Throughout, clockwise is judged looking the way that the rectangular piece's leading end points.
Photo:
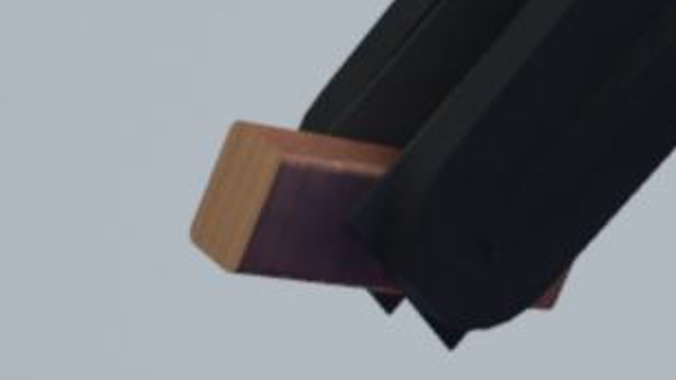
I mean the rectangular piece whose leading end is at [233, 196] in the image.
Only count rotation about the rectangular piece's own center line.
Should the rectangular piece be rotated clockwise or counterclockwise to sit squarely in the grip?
clockwise
